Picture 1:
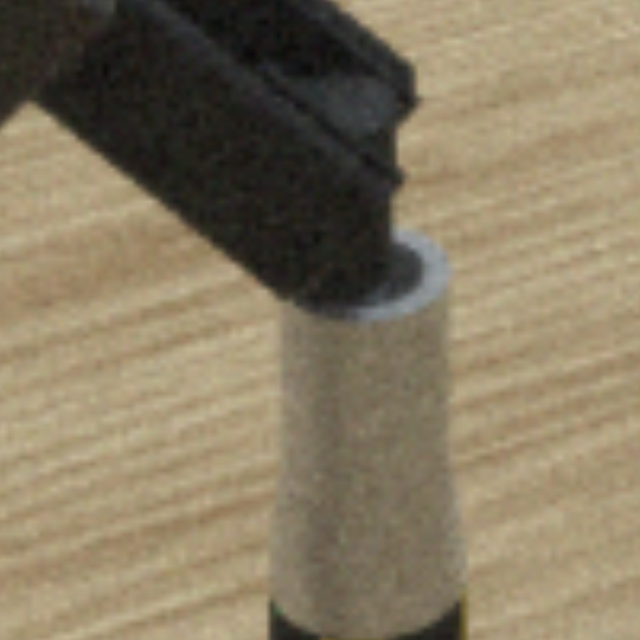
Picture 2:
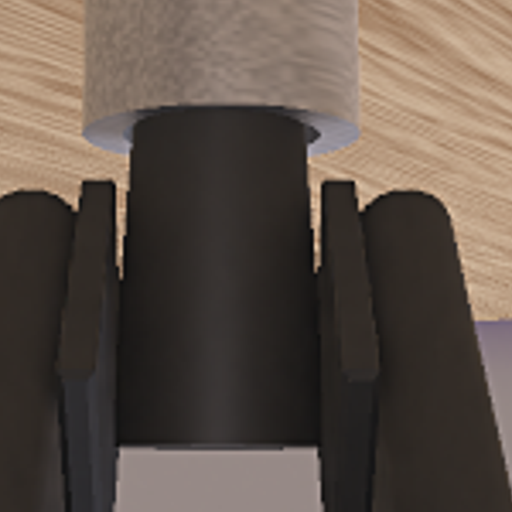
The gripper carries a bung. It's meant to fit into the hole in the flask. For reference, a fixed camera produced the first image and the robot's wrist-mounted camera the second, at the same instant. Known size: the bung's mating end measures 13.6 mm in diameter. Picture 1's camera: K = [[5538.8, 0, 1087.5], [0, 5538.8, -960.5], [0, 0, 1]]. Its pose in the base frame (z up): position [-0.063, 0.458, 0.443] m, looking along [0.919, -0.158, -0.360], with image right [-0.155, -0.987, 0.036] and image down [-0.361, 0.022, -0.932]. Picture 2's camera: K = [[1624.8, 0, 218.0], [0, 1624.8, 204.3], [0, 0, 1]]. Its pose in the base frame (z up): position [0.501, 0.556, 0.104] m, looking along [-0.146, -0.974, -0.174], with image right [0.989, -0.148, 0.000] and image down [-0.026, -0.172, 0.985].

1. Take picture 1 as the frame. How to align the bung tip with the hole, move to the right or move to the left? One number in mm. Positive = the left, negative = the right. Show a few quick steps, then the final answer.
Leading end at (337, 271), hole at (363, 272)
Gap along the axis ≈ 0.2 mm
Pushed straight in, it lands at (337, 272)
Its miss has a component of 26.8 px to the left
Scale that way ≈ 8.78 px/mm
Offset = 26.8 / 8.78 = 3.1 mm
=> -3.1
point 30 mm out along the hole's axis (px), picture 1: (361, 46)
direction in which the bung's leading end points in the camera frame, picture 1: [-0.04, 0.93, 0.36]
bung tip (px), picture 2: (218, 128)
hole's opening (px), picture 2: (221, 135)
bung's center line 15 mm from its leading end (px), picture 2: (218, 342)
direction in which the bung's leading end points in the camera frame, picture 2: [0.00, -0.98, 0.17]
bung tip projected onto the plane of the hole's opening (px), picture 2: (218, 126)
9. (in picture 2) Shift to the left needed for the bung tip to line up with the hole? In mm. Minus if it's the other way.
-0.2
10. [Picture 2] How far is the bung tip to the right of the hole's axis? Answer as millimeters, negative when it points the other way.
-0.2
